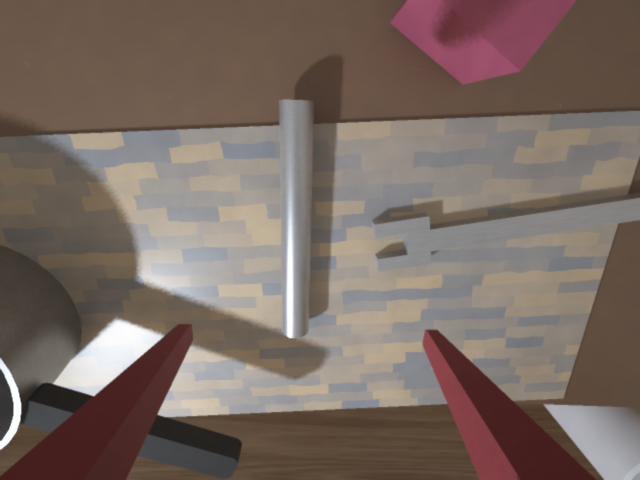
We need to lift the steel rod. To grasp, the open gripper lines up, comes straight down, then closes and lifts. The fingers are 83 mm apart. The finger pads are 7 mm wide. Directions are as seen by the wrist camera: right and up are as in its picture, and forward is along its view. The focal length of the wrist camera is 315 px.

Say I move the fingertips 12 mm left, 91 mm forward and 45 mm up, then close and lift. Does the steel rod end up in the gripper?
Yes.

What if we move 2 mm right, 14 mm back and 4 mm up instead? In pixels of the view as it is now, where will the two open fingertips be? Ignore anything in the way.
(179, 330) and (443, 335)

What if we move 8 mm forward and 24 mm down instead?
(201, 387) and (416, 390)
